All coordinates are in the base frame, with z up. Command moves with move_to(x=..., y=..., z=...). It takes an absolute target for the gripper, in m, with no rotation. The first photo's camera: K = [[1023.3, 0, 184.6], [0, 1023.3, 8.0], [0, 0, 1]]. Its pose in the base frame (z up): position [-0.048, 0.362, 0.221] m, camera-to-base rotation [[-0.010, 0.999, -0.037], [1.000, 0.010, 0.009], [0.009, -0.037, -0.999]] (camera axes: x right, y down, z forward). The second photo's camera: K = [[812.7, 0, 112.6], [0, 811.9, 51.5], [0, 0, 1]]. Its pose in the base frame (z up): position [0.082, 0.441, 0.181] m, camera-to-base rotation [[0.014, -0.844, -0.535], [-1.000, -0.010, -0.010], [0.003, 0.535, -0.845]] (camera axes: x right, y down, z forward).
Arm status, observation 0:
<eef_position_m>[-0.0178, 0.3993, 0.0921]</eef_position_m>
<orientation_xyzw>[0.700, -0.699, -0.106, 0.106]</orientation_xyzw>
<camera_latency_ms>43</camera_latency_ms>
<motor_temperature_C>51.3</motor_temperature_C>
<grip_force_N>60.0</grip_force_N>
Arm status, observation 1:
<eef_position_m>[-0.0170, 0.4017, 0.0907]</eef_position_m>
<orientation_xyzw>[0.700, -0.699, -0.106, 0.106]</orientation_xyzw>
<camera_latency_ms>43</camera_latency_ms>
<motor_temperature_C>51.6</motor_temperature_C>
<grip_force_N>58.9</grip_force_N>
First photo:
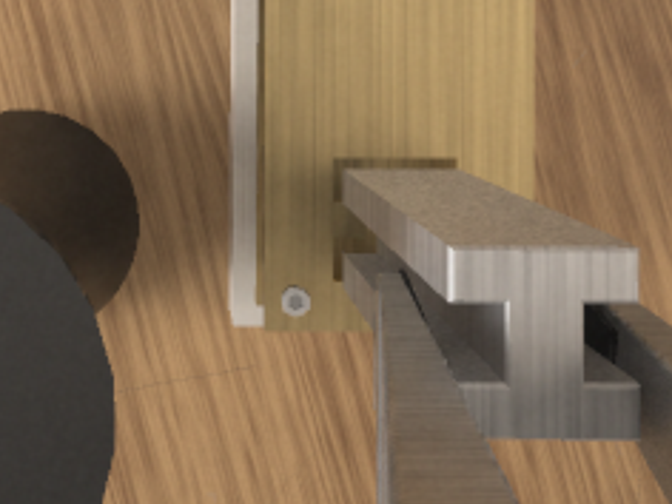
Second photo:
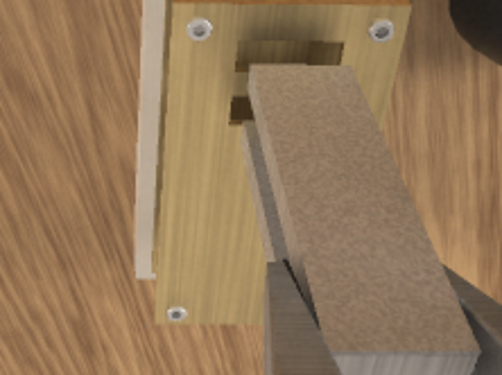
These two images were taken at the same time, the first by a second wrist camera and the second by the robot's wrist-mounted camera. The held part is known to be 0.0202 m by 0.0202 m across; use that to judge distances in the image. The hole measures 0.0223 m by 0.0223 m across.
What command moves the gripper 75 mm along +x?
move_to(x=0.0580, y=0.4017, z=0.0907)
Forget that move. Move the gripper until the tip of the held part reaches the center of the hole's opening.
move_to(x=-0.0171, y=0.4022, z=0.0834)
